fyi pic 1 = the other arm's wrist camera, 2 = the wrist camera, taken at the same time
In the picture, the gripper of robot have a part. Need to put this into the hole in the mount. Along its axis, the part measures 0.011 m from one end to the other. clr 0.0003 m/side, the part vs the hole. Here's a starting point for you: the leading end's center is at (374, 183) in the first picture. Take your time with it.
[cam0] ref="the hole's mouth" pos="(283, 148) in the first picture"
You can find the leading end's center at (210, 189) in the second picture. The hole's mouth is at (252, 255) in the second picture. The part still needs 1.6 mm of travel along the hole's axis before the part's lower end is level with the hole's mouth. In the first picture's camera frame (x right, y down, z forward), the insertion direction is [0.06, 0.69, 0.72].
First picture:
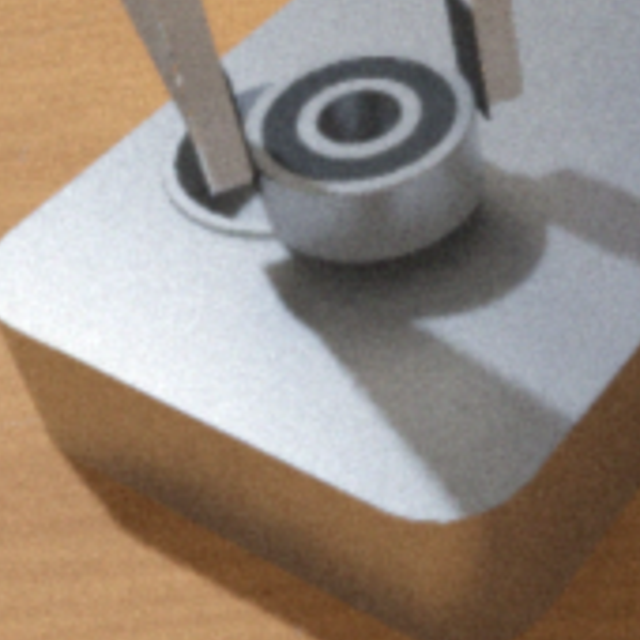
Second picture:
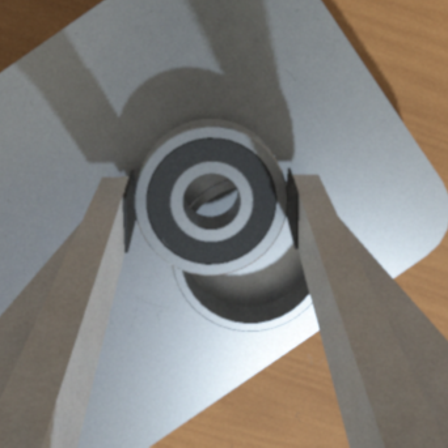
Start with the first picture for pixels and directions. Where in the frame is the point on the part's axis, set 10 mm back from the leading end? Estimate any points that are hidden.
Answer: (360, 124)

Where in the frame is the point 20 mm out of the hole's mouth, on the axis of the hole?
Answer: (254, 28)

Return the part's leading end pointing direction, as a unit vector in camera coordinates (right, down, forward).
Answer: [0.09, 0.69, 0.72]

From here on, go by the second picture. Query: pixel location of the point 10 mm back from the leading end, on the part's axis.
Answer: (211, 200)

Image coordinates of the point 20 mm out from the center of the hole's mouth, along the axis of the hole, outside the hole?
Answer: (257, 284)

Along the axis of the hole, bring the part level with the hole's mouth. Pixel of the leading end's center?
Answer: (210, 188)

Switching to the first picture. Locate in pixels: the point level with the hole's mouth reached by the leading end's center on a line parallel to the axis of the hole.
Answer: (376, 192)

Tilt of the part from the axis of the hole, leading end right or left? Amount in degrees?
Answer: Right, 2°

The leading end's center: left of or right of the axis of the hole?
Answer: Right

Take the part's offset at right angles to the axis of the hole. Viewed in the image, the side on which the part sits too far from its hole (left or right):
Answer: Right

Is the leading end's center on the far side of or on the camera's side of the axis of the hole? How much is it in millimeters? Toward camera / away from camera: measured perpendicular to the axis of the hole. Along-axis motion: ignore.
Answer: Camera's side, 13.1 mm

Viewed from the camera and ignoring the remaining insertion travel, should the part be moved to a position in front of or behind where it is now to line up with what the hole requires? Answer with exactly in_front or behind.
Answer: behind
